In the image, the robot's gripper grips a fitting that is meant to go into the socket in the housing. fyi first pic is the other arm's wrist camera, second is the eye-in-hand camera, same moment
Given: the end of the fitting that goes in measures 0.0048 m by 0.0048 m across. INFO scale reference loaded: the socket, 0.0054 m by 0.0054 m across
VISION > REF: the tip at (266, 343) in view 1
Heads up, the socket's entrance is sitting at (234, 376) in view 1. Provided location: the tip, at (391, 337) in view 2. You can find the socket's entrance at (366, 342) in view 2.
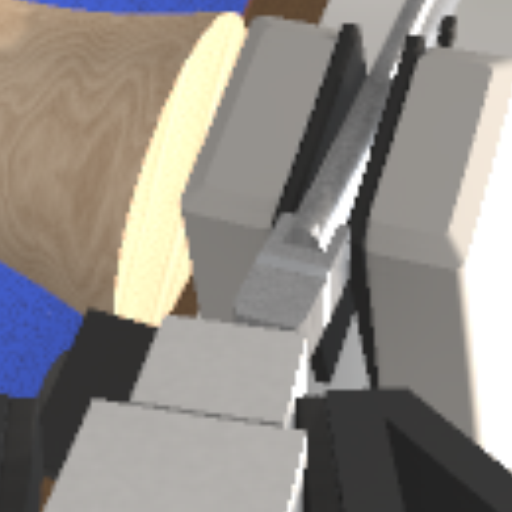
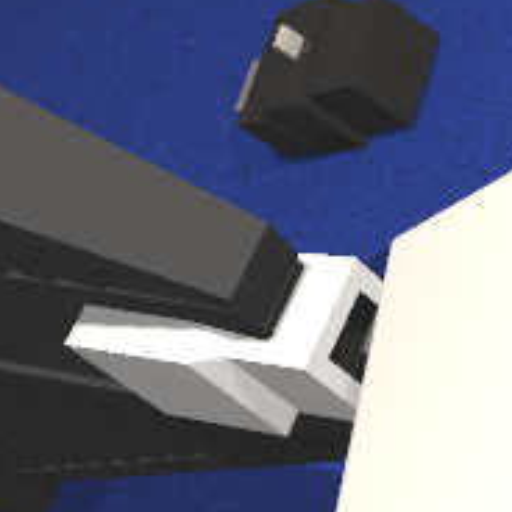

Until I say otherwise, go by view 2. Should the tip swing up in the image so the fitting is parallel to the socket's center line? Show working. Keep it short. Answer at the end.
Tip at (391, 337)
10 mm back along its center line: (493, 328)
If it were straight, that would be at (503, 352)
The difference has a component of 22.1 px up in the image
At about 15.68 px/mm, that's 22.1 / 15.68 = 1.4 mm
Its rear end leans asin(1.4 / 10) = 8° that way, so its tip points down in the image
Answer: yes

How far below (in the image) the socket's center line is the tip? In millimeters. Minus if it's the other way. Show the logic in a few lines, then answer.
Tip at (391, 337), socket at (366, 342)
Gap along the axis ≈ 3.4 mm
Pushed straight in, it lands at (356, 332)
Its miss has a component of 8.0 px up in the image
Scale that way ≈ 14.53 px/mm
Offset = 8.0 / 14.53 = 0.6 mm
Answer: -0.6

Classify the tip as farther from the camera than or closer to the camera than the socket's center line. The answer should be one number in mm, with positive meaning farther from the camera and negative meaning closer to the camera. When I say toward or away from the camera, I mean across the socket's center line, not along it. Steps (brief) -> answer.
View 2: tip at (391, 337), socket at (366, 342)
View 1: tip at (266, 343), socket at (234, 376)
Let g be the gap along the axis, d the offset away from view 2's camera, and s the offset downward in view 2
s ≈ -0.6 mm
In view 2 it looks 1.6 mm out along the axis: 0.72 g + 0.7 d = 1.6
In view 1 it looks 1.3 mm across the axis (right is positive): -0.98 d - 0.2 s = 1.3
Solving: g = 3.4 mm, d = -1.2 mm
Answer: -1.2
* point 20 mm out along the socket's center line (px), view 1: (290, 194)
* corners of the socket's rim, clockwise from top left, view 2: (360, 289), (404, 326), (373, 394), (328, 358)
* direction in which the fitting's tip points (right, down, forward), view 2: [-0.71, 0.16, 0.69]
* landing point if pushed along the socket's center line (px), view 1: (255, 378)

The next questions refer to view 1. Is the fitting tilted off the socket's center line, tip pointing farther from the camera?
yes
